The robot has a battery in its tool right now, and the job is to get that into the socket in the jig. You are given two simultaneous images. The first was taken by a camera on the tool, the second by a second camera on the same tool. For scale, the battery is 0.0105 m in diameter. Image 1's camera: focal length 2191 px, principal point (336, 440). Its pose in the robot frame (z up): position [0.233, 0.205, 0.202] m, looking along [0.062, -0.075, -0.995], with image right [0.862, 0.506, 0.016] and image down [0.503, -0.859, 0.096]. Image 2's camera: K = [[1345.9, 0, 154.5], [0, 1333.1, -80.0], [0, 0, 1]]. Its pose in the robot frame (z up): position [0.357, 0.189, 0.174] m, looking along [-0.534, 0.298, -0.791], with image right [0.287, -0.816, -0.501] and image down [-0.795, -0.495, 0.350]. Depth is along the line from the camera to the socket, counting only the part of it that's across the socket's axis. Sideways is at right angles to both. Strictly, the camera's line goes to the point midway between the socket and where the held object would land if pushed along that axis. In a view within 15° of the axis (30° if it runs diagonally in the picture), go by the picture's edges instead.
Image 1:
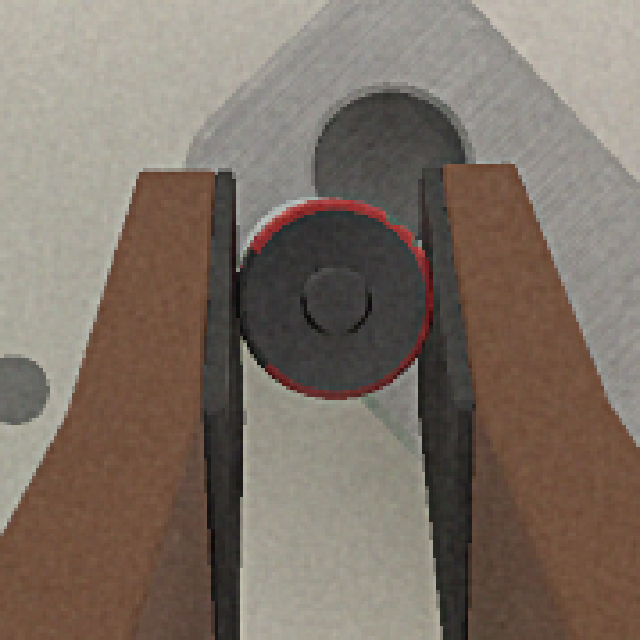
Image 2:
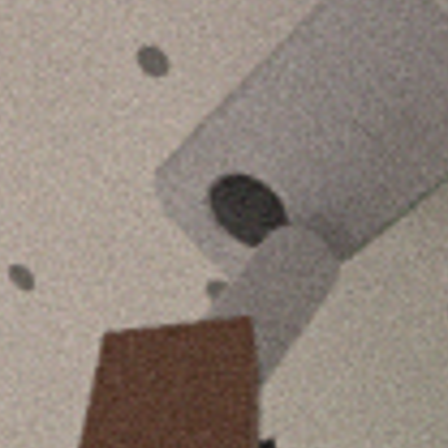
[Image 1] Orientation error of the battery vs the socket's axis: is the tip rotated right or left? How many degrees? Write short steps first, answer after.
Tip at (312, 271)
30 mm back along its center line: (326, 289)
If it were straight, that would be at (315, 280)
The difference has a component of 11.7 px right
At about 17.15 px/mm, that's 11.7 / 17.15 = 0.7 mm
Its tail end leans asin(0.7 / 30) = 1° that way, so its tip points left
=> left, 1°

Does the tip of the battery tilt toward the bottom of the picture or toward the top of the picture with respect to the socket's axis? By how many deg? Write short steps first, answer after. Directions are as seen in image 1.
Tip at (312, 271)
30 mm back along its center line: (326, 289)
If it were straight, that would be at (315, 280)
The difference has a component of 8.1 px toward the bottom of the picture
At about 17.18 px/mm, that's 8.1 / 17.18 = 0.5 mm
Its tail end leans asin(0.5 / 30) = 1° that way, so its tip points toward the top of the picture
=> up, 1°

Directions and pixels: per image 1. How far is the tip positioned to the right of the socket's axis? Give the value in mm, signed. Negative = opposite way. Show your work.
Tip at (312, 271), socket at (389, 169)
Gap along the axis ≈ 0.3 mm
Pushed straight in, it lands at (312, 271)
Its miss has a component of 77.2 px left
Scale that way ≈ 13.9 px/mm
Offset = 77.2 / 13.9 = 5.6 mm
=> -5.6

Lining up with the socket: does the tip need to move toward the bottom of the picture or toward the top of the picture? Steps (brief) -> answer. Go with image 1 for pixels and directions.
Tip at (312, 271), socket at (389, 169)
Gap along the axis ≈ 0.3 mm
Pushed straight in, it lands at (312, 271)
Its miss has a component of 101.5 px toward the bottom of the picture
Scale that way ≈ 13.97 px/mm
Offset = 101.5 / 13.97 = 7.3 mm
=> up
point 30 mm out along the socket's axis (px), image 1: (410, 155)
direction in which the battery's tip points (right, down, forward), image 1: [-0.04, -0.11, 0.99]
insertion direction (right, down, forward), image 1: [-0.02, -0.10, 1.00]
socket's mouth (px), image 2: (246, 213)
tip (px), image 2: (302, 260)
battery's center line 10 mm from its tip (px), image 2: (269, 303)
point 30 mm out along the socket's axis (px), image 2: (127, 352)
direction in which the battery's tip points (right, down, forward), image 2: [0.49, -0.33, 0.81]
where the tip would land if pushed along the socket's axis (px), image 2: (303, 258)
